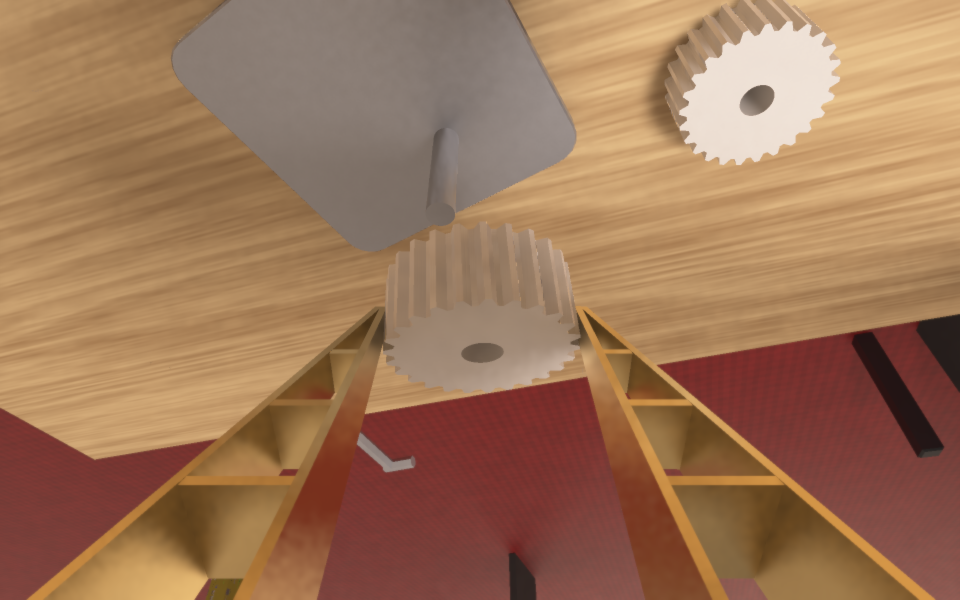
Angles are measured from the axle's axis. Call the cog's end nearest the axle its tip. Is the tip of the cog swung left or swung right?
It's swung left.
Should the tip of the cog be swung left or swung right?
It should be swung right.
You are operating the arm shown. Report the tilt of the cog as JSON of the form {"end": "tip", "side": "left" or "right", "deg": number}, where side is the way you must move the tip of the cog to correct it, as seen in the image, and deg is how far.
{"end": "tip", "side": "right", "deg": 3.8}
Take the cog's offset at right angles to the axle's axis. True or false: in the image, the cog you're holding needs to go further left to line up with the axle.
True
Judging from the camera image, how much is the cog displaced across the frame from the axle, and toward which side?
10.8 mm toward the right
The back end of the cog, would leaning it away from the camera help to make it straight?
No
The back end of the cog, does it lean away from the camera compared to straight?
Yes
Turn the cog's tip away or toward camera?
away
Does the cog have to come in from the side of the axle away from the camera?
No
